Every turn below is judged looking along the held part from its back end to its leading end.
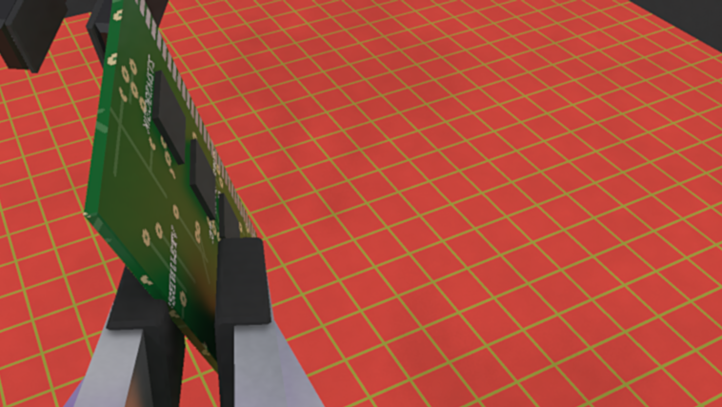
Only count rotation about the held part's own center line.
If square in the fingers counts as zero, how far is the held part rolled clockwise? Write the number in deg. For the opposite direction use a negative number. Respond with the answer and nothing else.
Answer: -16

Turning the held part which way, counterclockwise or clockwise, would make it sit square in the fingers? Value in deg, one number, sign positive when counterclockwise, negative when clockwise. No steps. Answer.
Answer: -16
